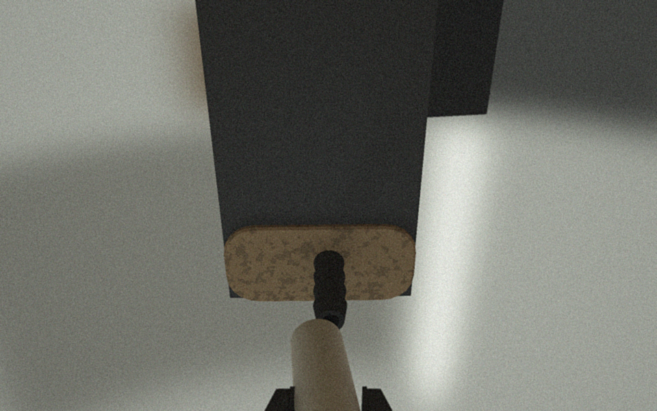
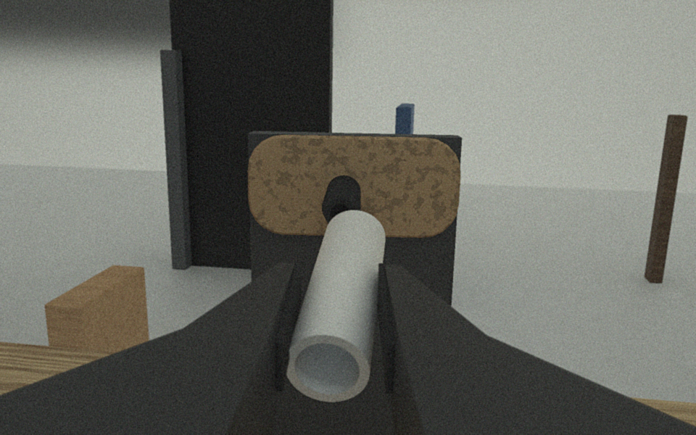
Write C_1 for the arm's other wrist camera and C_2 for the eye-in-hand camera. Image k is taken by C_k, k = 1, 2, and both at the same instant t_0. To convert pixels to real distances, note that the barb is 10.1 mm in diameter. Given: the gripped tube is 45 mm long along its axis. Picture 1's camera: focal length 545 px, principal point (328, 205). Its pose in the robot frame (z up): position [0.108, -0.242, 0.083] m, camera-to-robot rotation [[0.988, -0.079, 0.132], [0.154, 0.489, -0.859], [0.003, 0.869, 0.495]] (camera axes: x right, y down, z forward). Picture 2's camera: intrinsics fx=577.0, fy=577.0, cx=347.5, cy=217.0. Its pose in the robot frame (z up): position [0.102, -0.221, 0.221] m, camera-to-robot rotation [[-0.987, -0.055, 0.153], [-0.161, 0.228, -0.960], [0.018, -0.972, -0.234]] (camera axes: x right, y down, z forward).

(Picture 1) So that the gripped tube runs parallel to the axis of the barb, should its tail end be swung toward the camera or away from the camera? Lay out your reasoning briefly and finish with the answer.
If it were straight, the gripped tube would be seen about 44° from end-on
It's seen about 31° from end-on
Its tail end leans 44 - 31 = 13° toward the camera, so its leading end points away from the camera
So: Away

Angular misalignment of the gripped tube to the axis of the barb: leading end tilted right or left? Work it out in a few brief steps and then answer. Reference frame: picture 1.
Leading end at (316, 342)
20 mm back along its center line: (323, 387)
If it were straight, that would be at (316, 403)
The difference has a component of 7.8 px right
At about 4.37 px/mm, that's 7.8 / 4.37 = 1.8 mm
Its tail end leans asin(1.8 / 20) = 5° that way, so its leading end points left
So: Left

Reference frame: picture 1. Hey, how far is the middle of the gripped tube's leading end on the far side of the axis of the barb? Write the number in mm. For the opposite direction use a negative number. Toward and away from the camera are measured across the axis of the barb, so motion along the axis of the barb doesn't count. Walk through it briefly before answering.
Picture 1: leading end at (316, 342), barb at (330, 321)
Picture 2: leading end at (355, 236), barb at (340, 213)
Let g be the gap along the axis, d the offset away from picture 1's camera, and s the offset to the right in picture 1
s ≈ -3.9 mm
In picture 1 it looks 5.2 mm out along the axis: 0.67 g + 0.75 d + 0.01 s = 5.2
In picture 2 it looks 4.7 mm out along the axis: 0.23 g - 0.96 d + 0.13 s = 4.7
Solving: g = 11.0 mm, d = -2.8 mm
So: -2.8

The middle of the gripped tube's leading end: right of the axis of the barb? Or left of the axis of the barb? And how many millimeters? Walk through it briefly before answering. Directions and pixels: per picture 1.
Leading end at (316, 342), barb at (330, 321)
Gap along the axis ≈ 11.0 mm
Pushed straight on, it lands at (316, 314)
Its miss has a component of 13.8 px left
Scale that way ≈ 3.56 px/mm
Offset = 13.8 / 3.56 = 3.9 mm
So: Left, 3.9 mm
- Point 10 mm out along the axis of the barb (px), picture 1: (331, 346)
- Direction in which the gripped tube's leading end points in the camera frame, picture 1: [-0.10, -0.28, 0.95]
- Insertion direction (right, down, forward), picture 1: [-0.01, -0.49, 0.87]
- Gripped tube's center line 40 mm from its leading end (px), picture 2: (331, 349)
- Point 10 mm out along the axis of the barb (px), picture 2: (338, 223)
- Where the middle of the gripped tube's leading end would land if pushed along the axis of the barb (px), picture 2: (355, 224)

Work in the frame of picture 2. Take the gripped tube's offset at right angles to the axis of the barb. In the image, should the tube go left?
Yes
